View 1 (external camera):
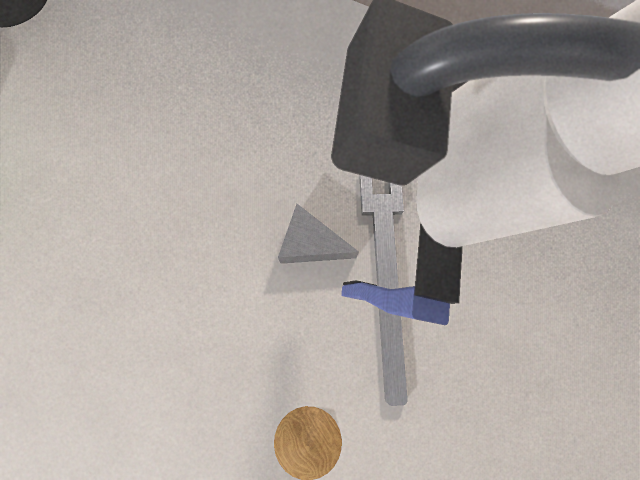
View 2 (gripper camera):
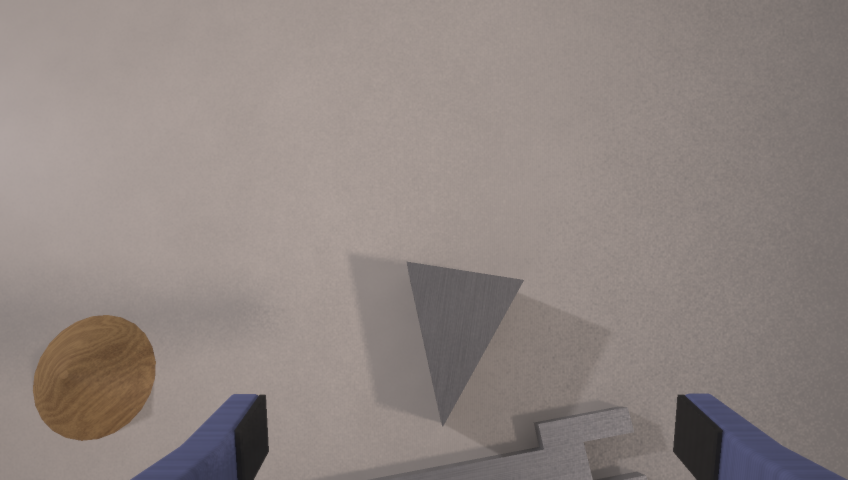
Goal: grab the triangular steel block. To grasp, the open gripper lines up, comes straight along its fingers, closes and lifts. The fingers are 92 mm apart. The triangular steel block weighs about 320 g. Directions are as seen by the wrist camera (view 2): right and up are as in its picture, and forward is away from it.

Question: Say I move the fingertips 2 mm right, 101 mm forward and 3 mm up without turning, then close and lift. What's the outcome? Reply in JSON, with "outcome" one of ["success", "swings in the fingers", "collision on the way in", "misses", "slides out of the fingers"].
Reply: {"outcome": "success"}
